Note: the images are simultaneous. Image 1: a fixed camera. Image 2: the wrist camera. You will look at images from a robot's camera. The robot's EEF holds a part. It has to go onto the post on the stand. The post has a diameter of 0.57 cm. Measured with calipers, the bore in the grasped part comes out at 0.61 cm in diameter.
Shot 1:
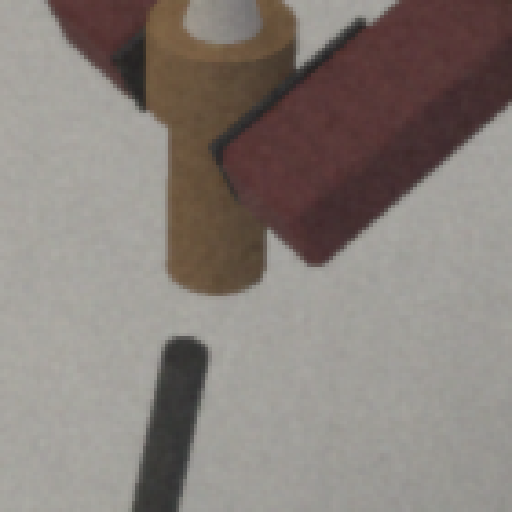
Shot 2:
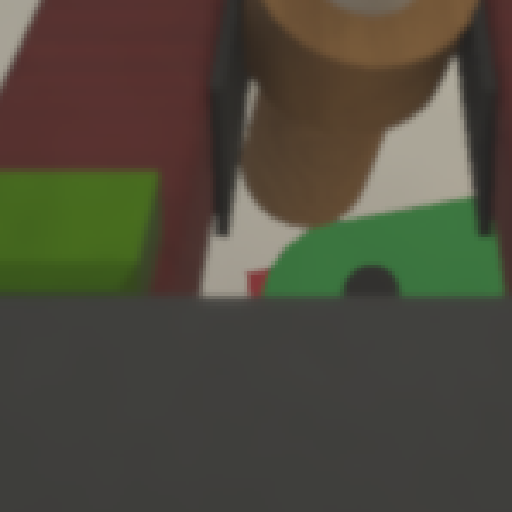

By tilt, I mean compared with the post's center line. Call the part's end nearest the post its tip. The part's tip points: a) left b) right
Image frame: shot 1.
b
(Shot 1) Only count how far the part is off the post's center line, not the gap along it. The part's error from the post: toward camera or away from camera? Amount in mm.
Toward camera, 5.3 mm.
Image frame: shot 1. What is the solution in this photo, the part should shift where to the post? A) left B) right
A
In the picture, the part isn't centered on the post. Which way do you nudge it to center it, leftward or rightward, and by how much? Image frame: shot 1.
Leftward, 1.4 mm
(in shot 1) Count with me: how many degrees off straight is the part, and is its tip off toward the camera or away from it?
11 degrees, toward the camera.
